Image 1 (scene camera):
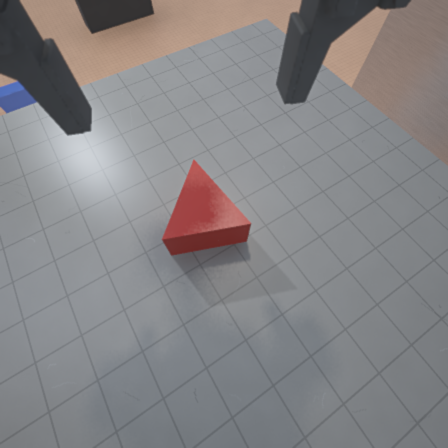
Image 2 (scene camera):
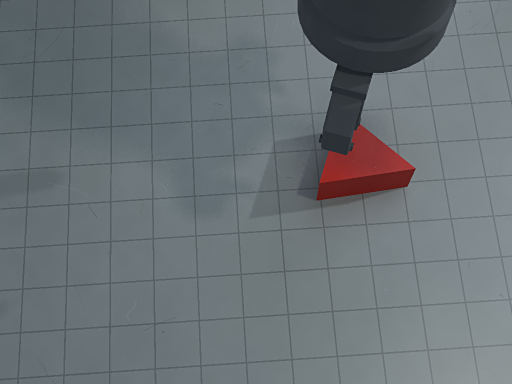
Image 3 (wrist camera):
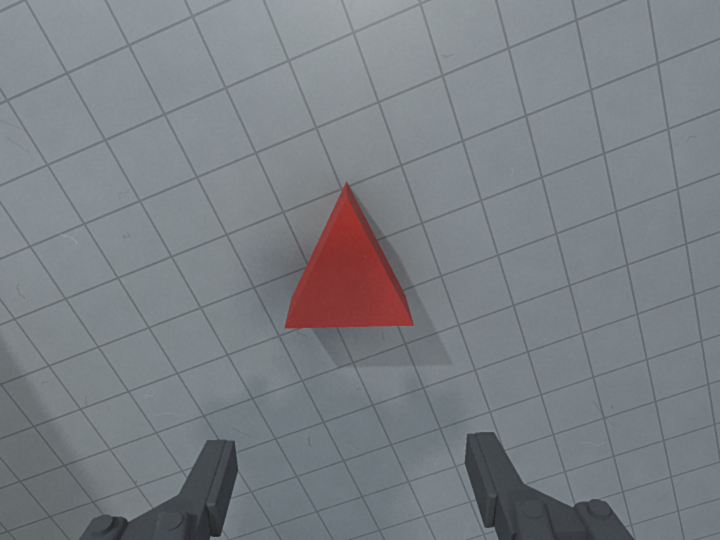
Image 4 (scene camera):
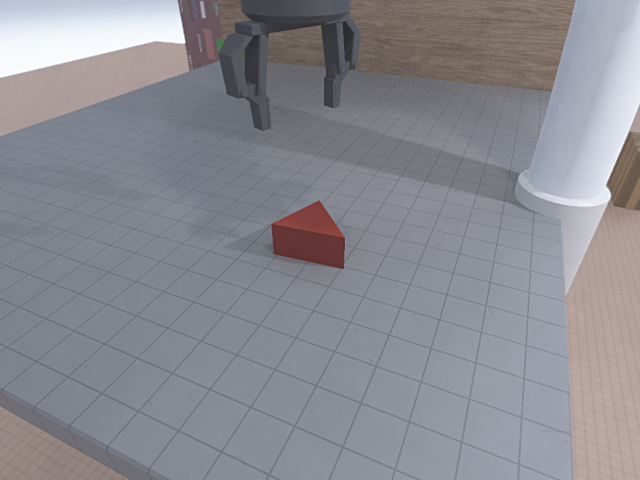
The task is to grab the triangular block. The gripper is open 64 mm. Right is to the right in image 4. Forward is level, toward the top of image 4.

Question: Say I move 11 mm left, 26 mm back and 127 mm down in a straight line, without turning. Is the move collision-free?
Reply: No
